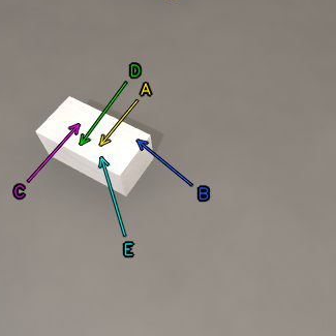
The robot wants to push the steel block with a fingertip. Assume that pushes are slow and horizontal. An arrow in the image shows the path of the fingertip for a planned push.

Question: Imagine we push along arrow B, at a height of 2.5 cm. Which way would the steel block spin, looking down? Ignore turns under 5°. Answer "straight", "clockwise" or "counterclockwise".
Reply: counterclockwise
